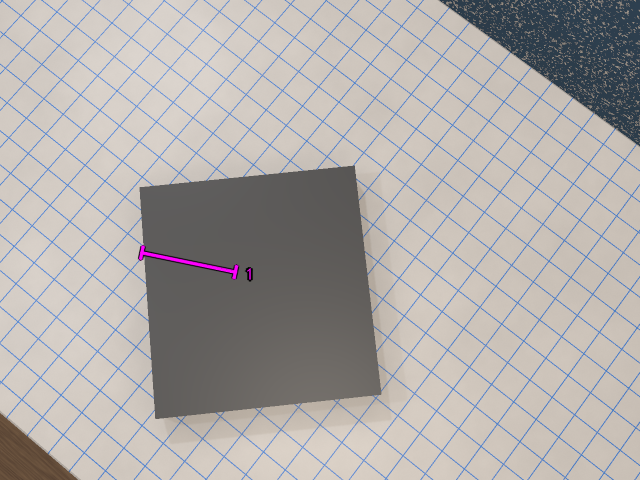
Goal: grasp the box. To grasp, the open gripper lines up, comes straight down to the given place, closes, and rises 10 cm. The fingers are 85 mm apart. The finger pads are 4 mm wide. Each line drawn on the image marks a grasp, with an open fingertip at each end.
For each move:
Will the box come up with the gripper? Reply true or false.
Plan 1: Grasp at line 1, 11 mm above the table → false
